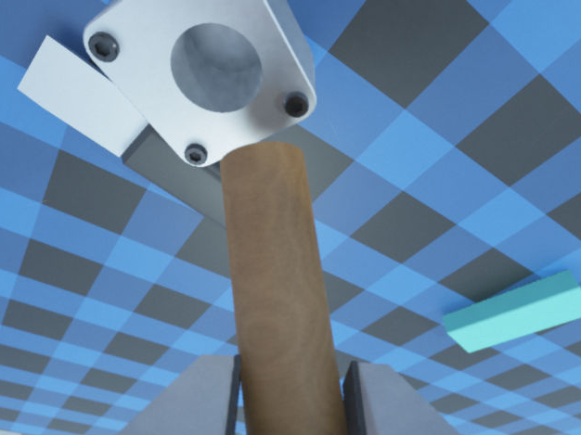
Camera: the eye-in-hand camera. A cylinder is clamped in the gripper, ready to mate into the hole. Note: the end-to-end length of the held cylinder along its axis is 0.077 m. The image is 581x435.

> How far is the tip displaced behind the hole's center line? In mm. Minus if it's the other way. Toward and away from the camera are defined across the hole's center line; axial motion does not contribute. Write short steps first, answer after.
Tip at (262, 161), hole at (216, 71)
Gap along the axis ≈ 12.5 mm
Pushed straight in, it lands at (265, 135)
Its miss has a component of 49.4 px away from the viewer
Scale that way ≈ 3.47 px/mm
Offset = 49.4 / 3.47 = 14.2 mm
Answer: 14.2
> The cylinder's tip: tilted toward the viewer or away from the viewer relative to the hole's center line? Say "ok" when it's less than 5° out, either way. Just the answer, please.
toward
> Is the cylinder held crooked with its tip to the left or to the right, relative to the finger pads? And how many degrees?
left, 11°
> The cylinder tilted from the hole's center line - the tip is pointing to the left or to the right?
left
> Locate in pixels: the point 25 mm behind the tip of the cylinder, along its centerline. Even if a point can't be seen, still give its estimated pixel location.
(274, 257)
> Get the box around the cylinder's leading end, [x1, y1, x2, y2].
[219, 141, 303, 178]
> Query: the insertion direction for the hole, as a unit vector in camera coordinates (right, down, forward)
[0.01, -0.70, 0.71]
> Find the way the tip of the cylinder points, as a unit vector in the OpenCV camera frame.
[-0.14, -0.95, 0.26]
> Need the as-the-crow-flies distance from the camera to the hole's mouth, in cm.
10.5 cm
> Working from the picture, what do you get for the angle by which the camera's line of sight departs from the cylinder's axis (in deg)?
65°
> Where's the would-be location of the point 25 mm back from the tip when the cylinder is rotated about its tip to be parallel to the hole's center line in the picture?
(254, 232)
